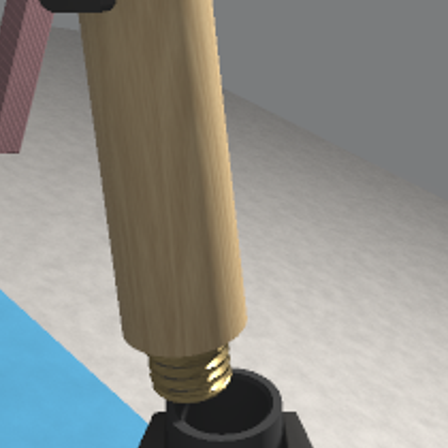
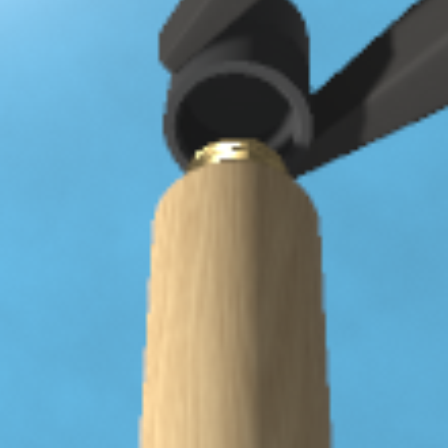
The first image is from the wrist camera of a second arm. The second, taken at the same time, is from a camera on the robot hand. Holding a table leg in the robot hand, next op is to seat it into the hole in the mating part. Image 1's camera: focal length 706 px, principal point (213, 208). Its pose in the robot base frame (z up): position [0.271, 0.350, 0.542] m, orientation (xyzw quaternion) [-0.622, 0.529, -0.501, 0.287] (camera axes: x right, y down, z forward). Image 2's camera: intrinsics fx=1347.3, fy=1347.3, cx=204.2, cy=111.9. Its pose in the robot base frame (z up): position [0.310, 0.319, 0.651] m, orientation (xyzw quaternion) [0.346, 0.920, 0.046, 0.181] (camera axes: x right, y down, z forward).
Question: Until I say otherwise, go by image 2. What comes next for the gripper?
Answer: Tilt the table leg's rear end 3° closer to the camera, pivoting on its tip. Move the table leg 8.1 mm closer to the camera. Then slide it straight in.
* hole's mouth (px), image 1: (223, 401)
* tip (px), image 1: (191, 380)
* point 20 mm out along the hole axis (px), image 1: (220, 307)
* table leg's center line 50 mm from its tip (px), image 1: (160, 130)
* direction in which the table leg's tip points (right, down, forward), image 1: [0.09, 0.93, 0.36]
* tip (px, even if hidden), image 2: (236, 180)
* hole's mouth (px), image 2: (237, 128)
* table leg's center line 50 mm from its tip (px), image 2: (236, 416)
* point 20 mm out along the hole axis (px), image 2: (232, 199)
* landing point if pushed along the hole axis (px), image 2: (236, 176)
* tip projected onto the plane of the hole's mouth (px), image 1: (192, 384)
